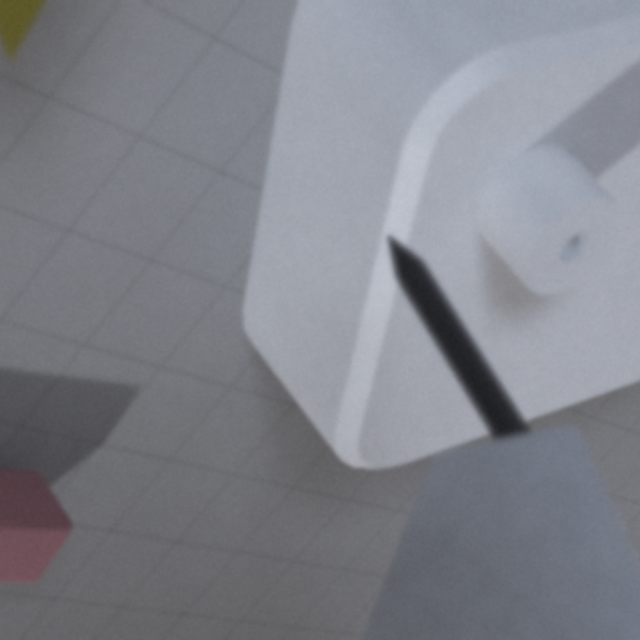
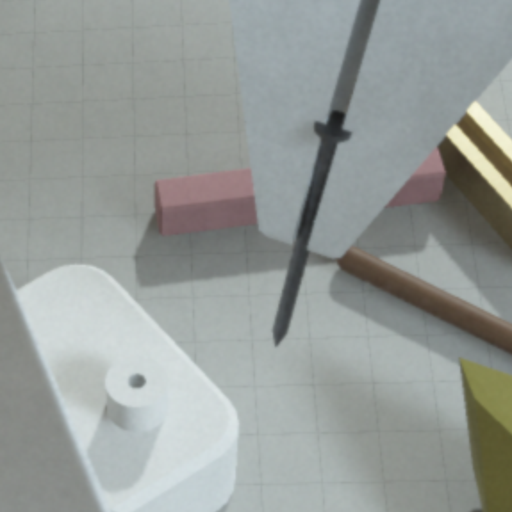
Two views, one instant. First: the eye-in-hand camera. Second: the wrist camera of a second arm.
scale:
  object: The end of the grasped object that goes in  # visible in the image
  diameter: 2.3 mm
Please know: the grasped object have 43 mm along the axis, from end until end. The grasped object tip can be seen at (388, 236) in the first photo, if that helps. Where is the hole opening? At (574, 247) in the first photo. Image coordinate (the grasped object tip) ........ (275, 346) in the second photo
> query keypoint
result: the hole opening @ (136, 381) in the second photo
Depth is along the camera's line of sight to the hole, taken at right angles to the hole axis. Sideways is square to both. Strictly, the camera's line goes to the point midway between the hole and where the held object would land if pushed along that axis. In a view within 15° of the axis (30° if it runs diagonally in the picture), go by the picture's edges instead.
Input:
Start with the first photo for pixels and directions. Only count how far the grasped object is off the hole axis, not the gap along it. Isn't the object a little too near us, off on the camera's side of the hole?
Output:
Yes
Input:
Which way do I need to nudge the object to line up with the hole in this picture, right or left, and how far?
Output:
Right, 9.4 mm
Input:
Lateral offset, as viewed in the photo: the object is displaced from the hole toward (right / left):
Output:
Left
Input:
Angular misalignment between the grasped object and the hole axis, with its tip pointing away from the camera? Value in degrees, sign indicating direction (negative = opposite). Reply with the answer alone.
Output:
6
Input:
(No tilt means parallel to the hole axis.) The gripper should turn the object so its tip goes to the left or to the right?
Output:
So the tip goes to the left.
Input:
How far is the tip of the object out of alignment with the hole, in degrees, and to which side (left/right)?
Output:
6 degrees, right
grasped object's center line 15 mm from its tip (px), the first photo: (485, 392)
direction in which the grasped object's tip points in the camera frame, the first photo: [-0.43, -0.74, 0.51]
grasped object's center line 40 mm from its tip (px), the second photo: (330, 140)
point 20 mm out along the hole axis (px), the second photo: (134, 296)
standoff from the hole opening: 1.0 mm
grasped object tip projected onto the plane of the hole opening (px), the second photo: (275, 350)
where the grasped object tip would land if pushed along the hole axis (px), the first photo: (380, 226)
